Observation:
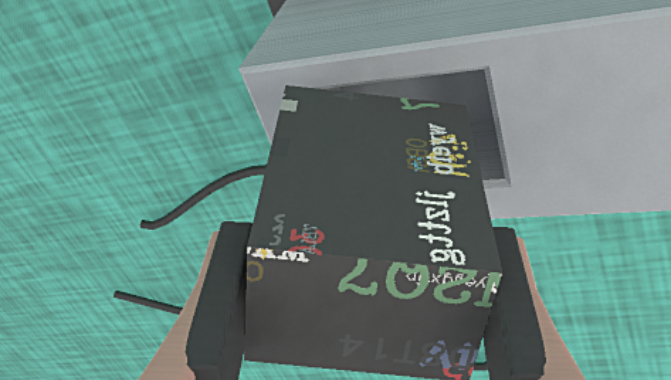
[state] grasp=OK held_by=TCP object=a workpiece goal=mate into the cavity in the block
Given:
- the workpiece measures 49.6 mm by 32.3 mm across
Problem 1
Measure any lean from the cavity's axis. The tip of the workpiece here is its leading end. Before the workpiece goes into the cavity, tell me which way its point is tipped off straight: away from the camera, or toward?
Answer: Away
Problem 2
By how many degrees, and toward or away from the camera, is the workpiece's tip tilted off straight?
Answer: 9 degrees, away from the camera.
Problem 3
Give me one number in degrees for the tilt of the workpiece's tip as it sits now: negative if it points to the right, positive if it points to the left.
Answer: +10°
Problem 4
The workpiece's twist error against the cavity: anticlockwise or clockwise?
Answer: The twist error is clockwise.
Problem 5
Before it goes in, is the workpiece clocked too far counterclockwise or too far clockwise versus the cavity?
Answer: clockwise
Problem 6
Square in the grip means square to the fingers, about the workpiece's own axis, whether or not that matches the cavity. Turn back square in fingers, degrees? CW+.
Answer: -6°
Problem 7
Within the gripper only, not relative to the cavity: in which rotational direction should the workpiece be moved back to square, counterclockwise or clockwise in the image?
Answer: Counterclockwise
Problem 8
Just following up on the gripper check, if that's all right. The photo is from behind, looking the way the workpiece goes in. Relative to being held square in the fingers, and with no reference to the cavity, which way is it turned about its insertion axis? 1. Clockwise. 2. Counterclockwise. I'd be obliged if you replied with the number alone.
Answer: 1
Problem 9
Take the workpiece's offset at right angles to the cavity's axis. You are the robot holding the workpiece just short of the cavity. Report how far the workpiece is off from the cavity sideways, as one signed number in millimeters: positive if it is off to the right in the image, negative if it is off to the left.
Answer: -8.2 mm
